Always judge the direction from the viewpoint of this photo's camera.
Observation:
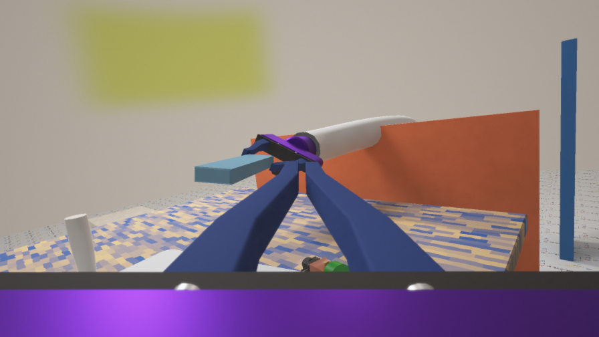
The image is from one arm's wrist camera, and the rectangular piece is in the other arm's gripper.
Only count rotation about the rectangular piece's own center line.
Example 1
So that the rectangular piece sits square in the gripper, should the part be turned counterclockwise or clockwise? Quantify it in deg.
22.1° clockwise
